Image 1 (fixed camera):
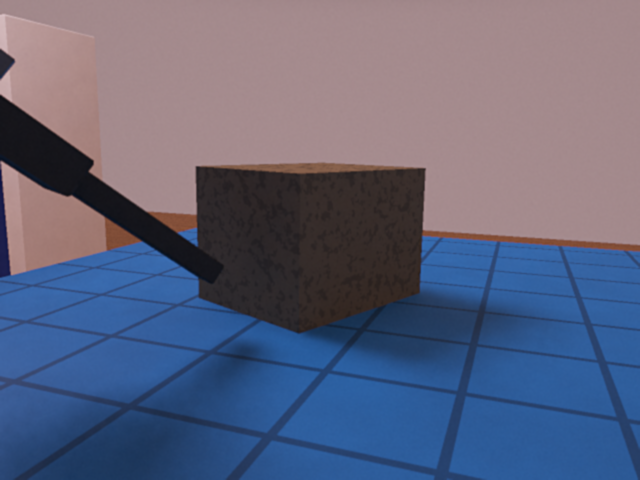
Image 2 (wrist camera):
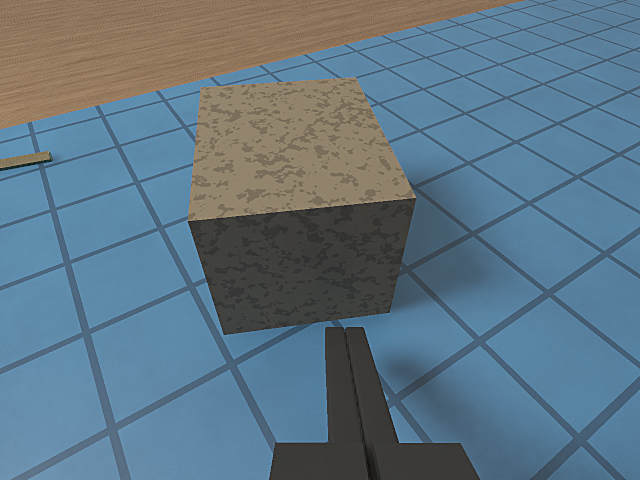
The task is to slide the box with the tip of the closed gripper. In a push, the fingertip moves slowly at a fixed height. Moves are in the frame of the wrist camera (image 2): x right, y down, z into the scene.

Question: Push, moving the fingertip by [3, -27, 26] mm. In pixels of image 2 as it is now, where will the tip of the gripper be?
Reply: [347, 262]

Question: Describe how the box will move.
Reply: It slides, and turns counterclockwise by about 5° (seen from above).

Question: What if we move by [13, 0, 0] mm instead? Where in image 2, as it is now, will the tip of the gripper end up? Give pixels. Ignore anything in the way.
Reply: [378, 338]
